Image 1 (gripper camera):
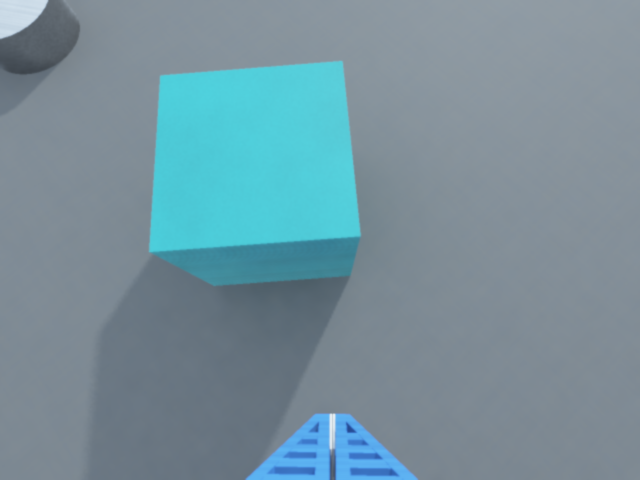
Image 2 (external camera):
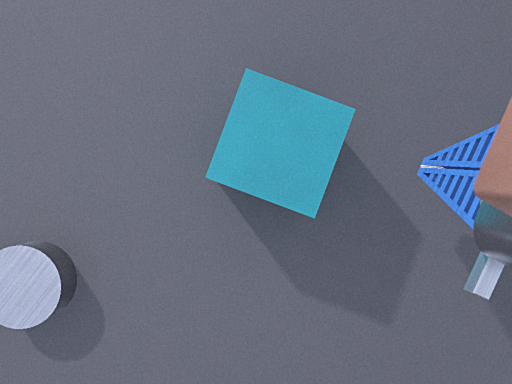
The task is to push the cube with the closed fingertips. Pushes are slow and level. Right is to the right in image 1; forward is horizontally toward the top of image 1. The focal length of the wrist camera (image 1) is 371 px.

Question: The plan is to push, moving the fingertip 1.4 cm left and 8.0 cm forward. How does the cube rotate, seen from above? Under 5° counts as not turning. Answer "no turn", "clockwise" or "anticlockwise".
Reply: anticlockwise

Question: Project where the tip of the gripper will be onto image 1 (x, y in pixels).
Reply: (291, 185)

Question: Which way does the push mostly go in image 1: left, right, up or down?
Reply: up

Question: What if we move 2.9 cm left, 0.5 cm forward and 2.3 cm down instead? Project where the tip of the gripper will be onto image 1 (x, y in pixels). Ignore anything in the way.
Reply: (251, 403)

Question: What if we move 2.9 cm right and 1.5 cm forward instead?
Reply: (428, 379)

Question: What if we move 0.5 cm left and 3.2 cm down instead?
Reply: (318, 415)

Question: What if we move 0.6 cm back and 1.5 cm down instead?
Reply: (332, 442)

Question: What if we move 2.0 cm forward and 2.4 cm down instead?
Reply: (332, 361)

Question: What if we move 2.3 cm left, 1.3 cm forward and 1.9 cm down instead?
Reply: (267, 381)

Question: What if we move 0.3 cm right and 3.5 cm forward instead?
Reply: (340, 313)
